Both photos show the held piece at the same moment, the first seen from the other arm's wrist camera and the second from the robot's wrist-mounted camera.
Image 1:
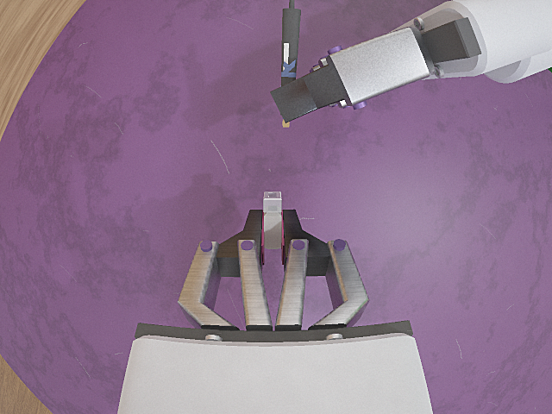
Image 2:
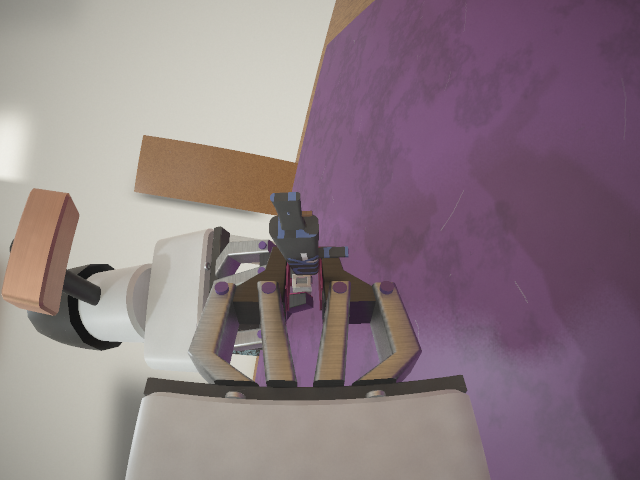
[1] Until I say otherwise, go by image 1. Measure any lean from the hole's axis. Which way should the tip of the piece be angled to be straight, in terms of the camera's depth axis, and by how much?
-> Toward the camera, 5°
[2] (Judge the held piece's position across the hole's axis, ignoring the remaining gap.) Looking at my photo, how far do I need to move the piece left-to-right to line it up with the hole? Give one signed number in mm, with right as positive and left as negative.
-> -5 mm
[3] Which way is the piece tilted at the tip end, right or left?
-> Left
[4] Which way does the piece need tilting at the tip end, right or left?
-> Right
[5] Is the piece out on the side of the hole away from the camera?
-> Yes
